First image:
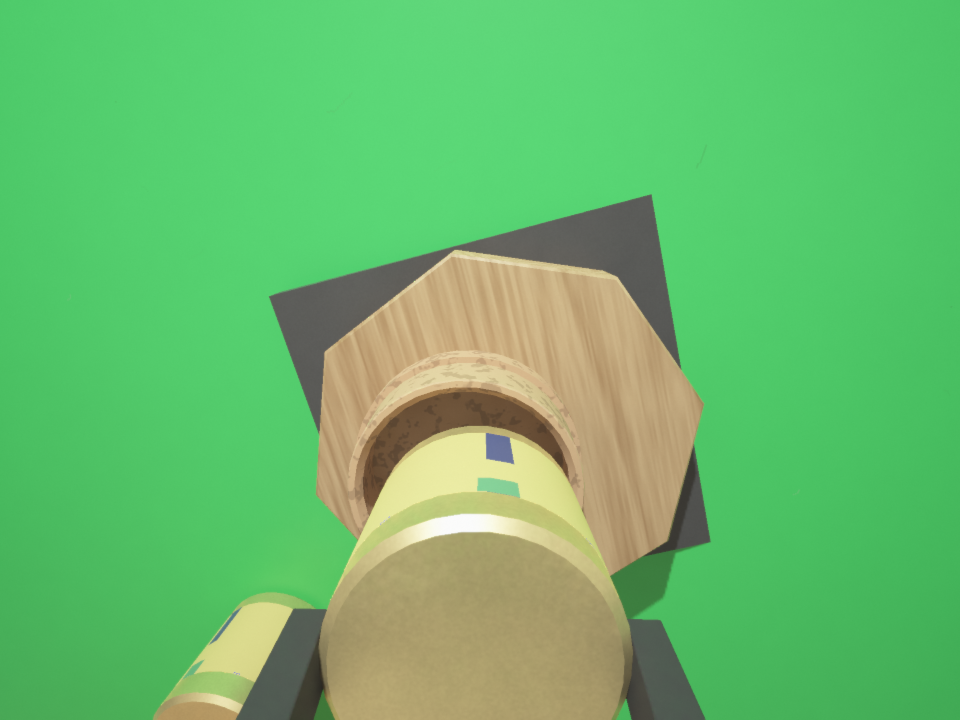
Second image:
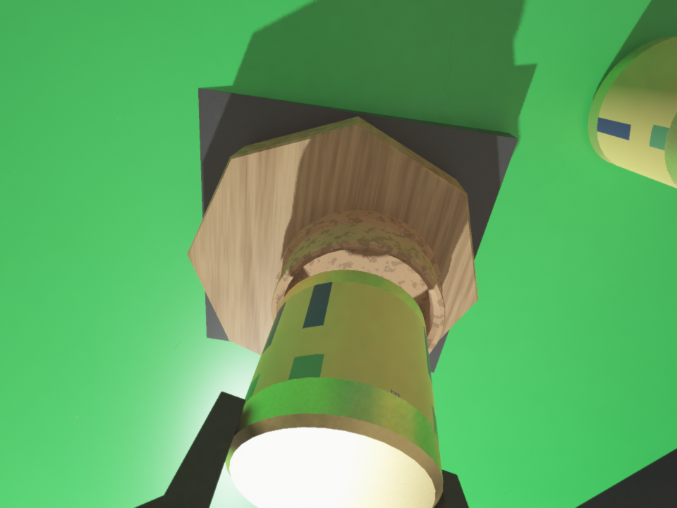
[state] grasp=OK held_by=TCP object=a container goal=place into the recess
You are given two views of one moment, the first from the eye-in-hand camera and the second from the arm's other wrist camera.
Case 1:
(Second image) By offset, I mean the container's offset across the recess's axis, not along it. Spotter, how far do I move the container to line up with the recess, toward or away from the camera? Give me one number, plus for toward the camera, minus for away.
-3.9 mm
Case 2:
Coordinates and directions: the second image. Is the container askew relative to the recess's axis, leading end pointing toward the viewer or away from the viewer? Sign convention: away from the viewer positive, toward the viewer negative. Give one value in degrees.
-5
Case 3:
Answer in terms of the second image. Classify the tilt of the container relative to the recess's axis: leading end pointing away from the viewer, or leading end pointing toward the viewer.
toward
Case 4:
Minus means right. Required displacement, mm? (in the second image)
-2.4 mm
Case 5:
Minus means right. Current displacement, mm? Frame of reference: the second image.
2.4 mm
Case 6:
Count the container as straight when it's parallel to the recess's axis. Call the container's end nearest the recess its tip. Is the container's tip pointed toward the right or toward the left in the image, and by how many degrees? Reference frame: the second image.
Toward the right, 3°
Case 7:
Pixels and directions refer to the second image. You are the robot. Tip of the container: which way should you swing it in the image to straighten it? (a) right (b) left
b
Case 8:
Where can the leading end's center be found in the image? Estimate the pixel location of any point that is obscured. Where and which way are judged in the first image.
(477, 519)
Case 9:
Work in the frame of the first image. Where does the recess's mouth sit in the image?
(465, 493)
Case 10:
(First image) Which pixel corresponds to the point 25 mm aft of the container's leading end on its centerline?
(476, 568)
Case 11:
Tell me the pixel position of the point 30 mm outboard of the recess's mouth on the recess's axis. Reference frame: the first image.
(460, 556)
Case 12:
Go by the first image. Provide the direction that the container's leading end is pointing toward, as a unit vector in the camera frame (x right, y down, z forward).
[0.00, -0.15, 0.99]
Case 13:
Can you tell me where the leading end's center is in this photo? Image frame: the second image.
(350, 326)
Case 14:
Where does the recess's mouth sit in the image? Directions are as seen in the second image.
(356, 319)
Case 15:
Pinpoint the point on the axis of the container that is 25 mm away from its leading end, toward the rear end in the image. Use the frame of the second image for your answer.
(343, 381)
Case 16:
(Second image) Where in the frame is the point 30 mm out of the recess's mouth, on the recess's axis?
(354, 375)
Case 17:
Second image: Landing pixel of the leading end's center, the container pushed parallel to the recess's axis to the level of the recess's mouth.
(351, 311)
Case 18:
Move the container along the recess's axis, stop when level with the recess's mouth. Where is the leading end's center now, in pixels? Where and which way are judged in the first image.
(478, 501)
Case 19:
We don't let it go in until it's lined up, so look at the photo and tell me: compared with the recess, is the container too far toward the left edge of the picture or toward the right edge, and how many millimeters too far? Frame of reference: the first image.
Toward the right edge, 3.8 mm
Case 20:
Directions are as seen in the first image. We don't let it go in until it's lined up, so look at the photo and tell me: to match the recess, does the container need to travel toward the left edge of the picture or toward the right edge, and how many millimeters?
Toward the left edge, 3.8 mm
